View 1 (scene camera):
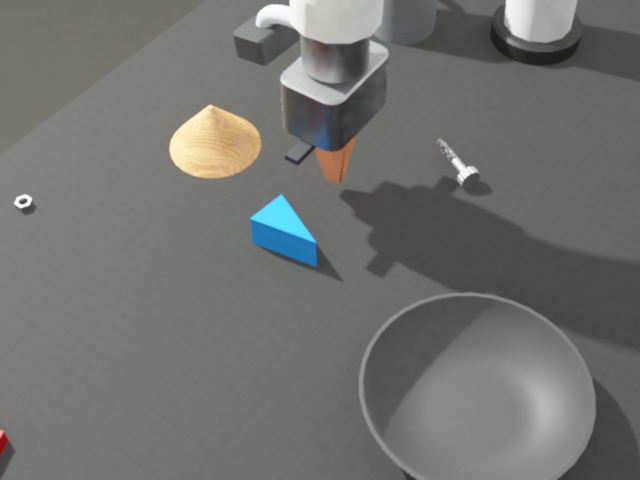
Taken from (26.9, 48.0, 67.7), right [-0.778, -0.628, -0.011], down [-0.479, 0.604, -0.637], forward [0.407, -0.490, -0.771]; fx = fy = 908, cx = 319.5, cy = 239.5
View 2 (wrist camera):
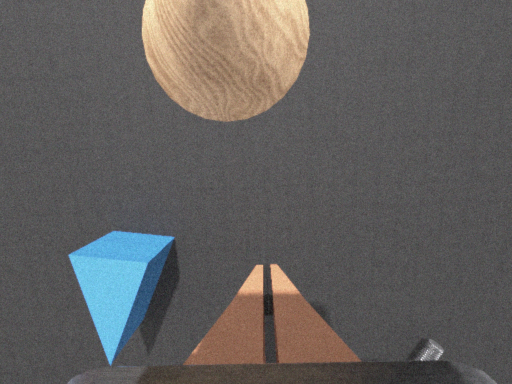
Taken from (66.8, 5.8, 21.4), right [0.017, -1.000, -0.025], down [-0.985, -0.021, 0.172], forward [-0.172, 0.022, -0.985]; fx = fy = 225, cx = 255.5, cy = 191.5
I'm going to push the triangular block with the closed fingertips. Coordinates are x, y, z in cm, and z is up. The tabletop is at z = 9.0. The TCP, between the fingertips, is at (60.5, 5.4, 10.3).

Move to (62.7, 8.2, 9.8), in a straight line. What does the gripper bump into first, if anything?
Nothing

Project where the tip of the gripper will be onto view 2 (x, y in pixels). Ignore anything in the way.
(216, 229)
